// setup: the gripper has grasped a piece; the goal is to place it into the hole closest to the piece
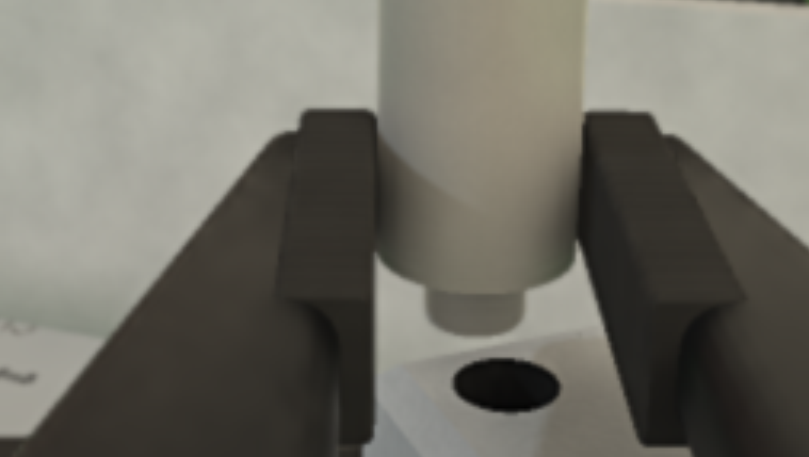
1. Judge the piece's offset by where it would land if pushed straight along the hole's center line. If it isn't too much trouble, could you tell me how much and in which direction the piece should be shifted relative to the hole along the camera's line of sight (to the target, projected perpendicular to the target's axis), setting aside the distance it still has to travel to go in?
3 mm toward the camera
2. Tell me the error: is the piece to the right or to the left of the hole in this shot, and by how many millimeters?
To the left, 3 millimeters
